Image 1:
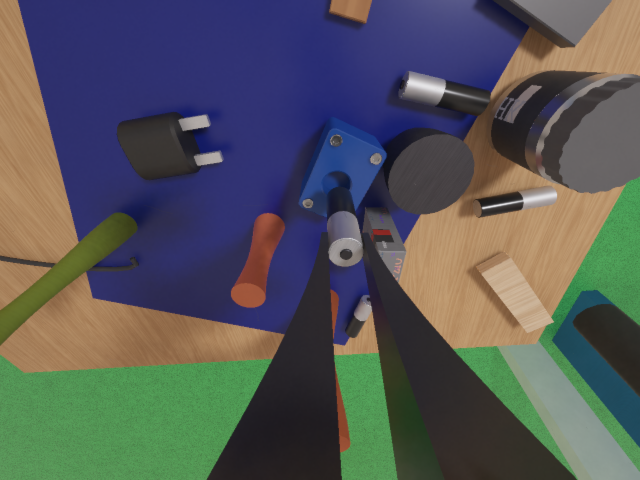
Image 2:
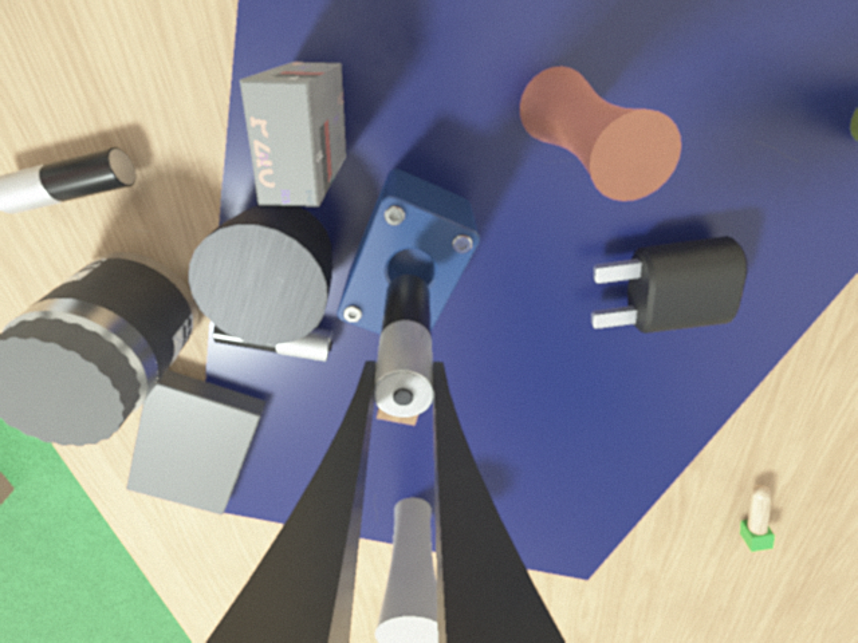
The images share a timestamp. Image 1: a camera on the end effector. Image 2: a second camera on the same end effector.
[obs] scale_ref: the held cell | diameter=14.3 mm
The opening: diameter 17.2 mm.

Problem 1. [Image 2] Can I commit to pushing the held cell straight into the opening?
Yes. It's lined up and straight, so slide it straight in.
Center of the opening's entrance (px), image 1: (336, 185)
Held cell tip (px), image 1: (339, 198)
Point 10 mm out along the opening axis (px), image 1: (337, 192)
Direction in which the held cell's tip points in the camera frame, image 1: [0.01, -0.56, 0.83]
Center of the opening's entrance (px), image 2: (411, 272)
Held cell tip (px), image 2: (408, 293)
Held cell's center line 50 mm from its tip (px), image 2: (403, 395)
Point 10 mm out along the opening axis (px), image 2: (410, 285)
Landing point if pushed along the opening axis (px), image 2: (409, 271)
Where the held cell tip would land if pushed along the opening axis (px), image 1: (337, 186)
